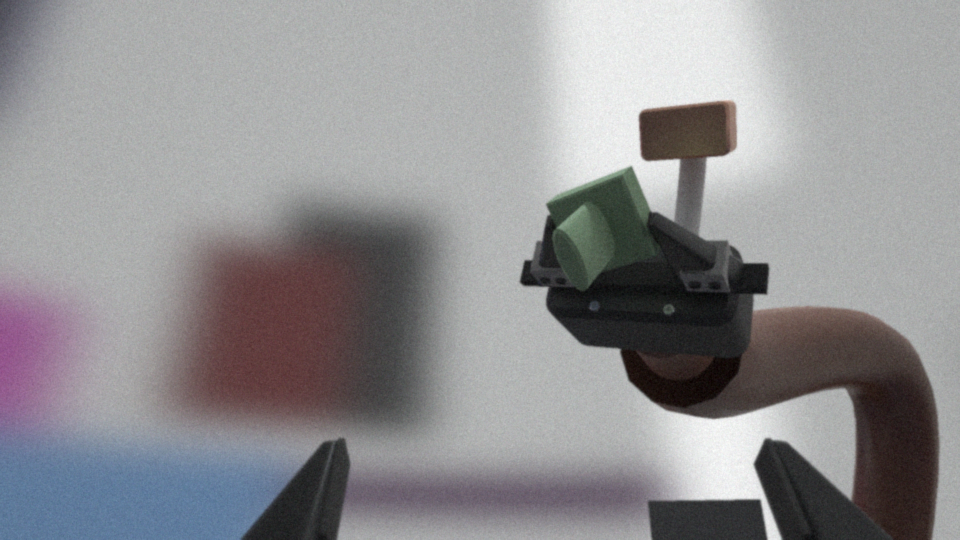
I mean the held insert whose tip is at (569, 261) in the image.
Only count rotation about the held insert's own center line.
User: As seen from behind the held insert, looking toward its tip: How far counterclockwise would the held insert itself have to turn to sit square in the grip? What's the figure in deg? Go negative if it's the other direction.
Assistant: 17
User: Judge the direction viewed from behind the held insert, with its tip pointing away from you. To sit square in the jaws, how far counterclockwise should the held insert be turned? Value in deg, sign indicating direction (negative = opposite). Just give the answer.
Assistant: 17
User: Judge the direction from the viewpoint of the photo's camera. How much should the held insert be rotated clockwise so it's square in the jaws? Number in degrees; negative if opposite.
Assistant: 17
